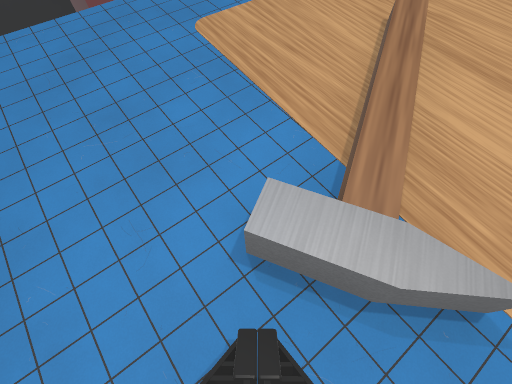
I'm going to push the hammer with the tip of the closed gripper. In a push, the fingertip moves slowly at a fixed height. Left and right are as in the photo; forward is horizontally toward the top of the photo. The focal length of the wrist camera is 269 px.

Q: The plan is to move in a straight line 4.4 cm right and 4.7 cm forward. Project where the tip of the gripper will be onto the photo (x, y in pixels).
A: [351, 225]

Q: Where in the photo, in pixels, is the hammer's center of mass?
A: [355, 221]

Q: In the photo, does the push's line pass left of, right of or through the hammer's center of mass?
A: Through it

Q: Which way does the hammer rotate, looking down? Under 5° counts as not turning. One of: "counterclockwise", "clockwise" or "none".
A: none

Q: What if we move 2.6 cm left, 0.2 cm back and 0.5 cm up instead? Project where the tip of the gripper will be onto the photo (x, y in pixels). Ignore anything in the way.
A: [183, 345]
